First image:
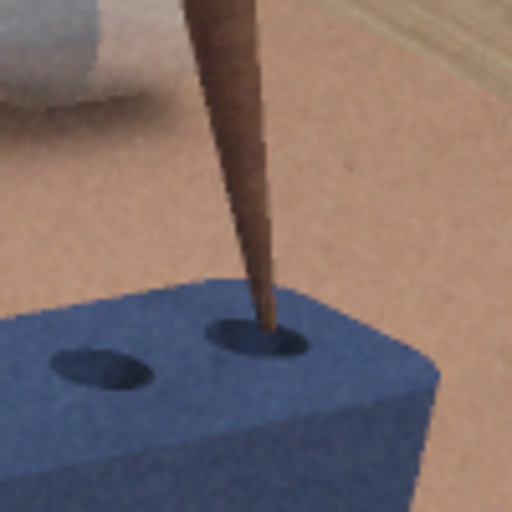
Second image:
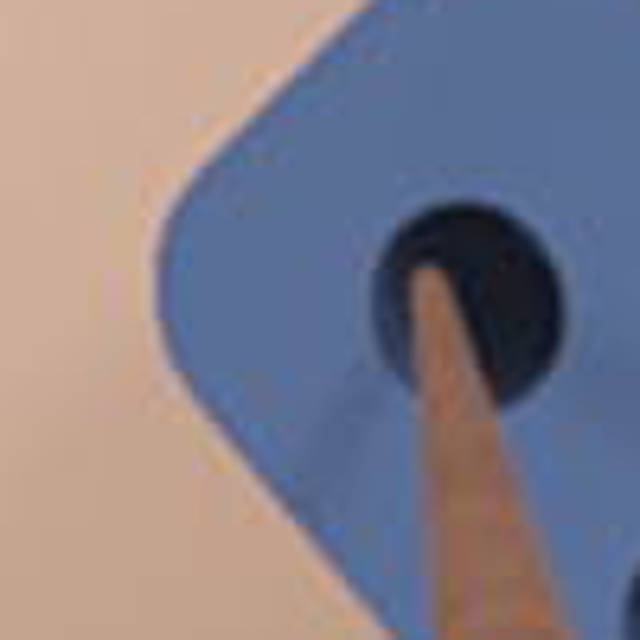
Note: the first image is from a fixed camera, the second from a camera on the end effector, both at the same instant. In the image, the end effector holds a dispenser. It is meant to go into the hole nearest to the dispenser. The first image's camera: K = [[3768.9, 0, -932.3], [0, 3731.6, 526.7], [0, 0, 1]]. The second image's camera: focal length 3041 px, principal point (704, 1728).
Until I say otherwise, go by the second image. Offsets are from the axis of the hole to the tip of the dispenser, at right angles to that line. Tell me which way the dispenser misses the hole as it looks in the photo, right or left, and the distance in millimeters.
Left, 2 millimeters
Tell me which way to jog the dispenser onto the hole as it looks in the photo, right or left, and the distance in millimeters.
Right, 2 millimeters
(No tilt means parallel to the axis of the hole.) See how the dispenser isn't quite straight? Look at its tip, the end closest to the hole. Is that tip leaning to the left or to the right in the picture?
Left
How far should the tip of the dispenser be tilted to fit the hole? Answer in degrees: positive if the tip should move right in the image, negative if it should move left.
+13°
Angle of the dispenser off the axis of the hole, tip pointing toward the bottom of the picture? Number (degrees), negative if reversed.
-17
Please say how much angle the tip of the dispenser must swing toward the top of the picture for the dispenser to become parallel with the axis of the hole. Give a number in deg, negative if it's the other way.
-17
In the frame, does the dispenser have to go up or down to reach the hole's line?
It has to go down in the frame.
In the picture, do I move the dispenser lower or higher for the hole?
Move it lower in the picture.
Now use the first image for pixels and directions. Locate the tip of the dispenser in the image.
(268, 328)
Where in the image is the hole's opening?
(256, 338)
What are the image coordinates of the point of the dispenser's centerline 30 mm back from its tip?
(230, 79)
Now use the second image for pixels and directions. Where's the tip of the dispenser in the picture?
(429, 285)
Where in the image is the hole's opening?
(468, 310)
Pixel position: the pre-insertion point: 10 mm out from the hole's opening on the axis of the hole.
(439, 341)
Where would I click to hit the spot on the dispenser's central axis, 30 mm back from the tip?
(493, 594)
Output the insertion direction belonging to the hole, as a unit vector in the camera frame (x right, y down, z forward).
[0.08, -0.54, 0.84]
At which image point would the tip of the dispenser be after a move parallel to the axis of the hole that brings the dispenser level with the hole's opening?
(430, 284)
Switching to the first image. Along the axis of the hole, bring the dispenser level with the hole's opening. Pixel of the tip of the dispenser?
(267, 332)
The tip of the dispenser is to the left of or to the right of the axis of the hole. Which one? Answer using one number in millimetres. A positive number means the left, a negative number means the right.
-1
